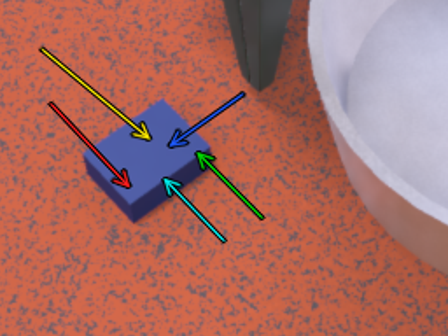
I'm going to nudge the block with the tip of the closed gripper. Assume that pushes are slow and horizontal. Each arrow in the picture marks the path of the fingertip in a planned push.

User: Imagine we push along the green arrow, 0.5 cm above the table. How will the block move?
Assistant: It slides, and turns counterclockwise by about 20° (seen from above).
